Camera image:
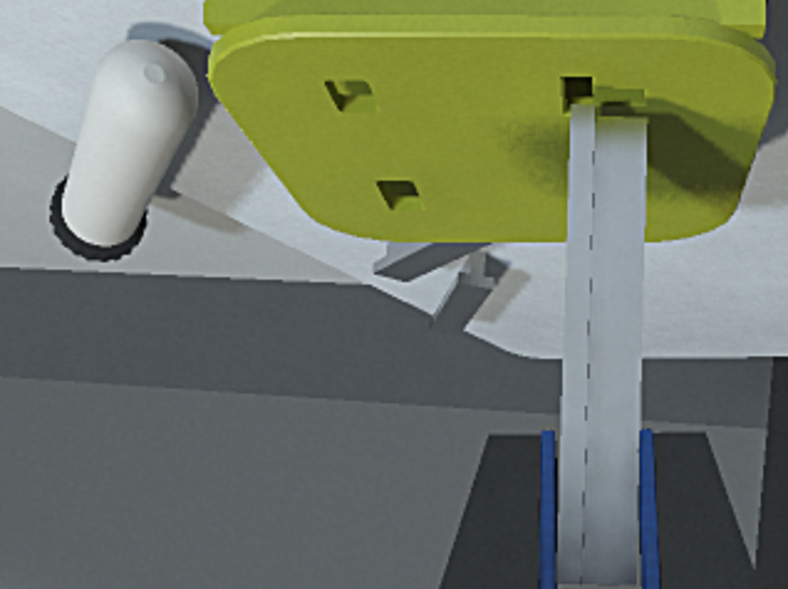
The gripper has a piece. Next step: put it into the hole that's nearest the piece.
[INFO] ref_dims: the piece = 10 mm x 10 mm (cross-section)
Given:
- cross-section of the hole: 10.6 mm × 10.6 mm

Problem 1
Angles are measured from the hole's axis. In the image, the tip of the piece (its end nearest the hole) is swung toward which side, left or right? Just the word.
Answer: right

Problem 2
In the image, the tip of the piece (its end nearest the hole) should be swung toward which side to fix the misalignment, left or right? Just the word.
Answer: left

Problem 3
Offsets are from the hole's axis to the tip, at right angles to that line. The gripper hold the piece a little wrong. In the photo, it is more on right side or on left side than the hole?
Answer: Right side

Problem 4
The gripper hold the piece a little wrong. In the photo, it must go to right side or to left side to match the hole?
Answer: Left side
